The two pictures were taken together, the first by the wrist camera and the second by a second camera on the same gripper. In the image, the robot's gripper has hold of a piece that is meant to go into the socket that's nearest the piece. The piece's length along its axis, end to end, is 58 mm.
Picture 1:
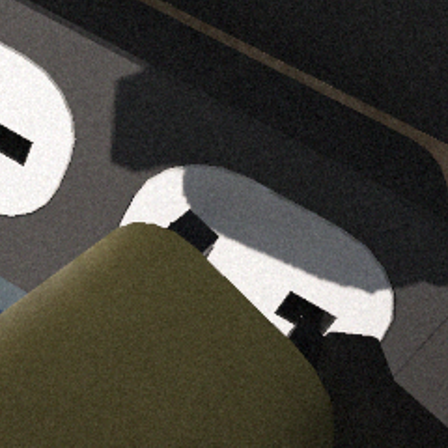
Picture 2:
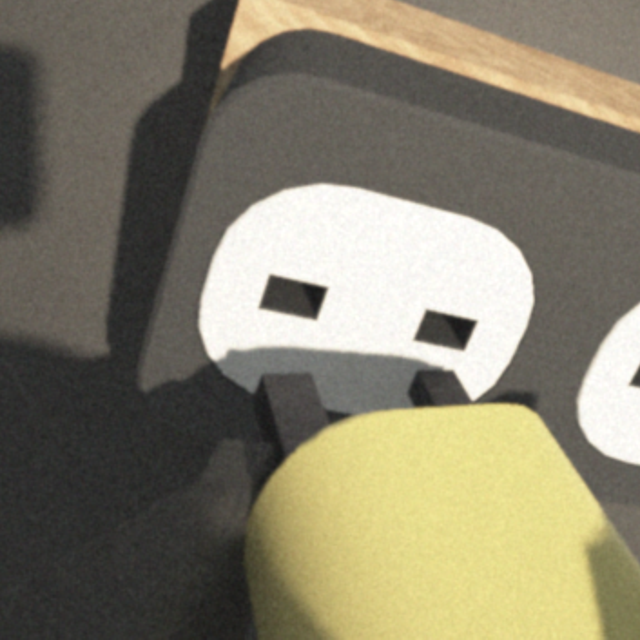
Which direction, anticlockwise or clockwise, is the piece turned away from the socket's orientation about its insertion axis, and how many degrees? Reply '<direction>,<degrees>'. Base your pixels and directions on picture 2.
clockwise,2.7
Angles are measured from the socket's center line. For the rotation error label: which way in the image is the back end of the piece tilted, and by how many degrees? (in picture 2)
Right, 18.9°
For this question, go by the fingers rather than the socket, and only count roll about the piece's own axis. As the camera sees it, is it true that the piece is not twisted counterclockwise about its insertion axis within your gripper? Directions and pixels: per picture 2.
Yes
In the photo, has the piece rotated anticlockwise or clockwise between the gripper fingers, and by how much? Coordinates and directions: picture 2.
It has rotated 23.4° clockwise between the fingers.
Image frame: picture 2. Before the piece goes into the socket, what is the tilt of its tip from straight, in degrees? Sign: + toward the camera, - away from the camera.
+4.7°
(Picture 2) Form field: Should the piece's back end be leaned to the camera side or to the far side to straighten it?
The back end should be leaned 4.7° to the camera side.
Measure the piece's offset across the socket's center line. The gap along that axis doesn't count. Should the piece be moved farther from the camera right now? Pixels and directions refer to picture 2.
No
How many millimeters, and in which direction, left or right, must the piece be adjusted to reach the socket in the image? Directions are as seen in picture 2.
2 mm, right
